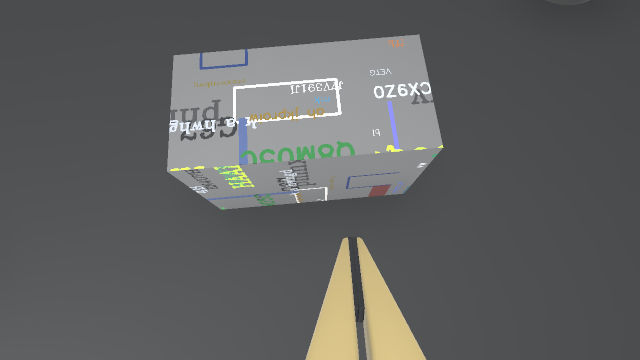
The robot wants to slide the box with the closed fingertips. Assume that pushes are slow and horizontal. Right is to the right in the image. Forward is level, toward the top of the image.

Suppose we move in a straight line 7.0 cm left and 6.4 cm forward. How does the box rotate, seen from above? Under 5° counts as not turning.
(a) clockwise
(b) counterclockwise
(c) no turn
a

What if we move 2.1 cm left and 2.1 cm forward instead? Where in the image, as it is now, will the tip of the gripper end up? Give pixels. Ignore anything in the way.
(299, 191)

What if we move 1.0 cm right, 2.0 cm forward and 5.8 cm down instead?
(360, 220)

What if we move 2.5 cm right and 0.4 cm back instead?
(416, 253)

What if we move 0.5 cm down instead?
(351, 244)

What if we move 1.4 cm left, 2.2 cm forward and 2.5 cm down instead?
(317, 204)
